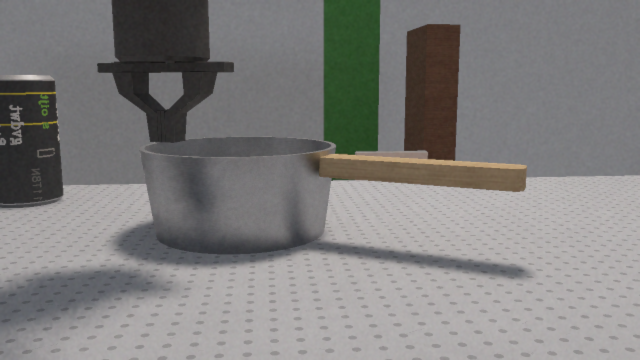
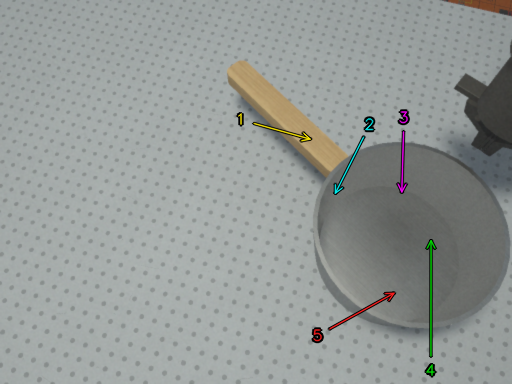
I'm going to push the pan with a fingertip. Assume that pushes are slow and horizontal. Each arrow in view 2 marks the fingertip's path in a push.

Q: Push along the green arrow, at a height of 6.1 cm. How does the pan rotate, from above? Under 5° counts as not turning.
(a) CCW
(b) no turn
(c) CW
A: a
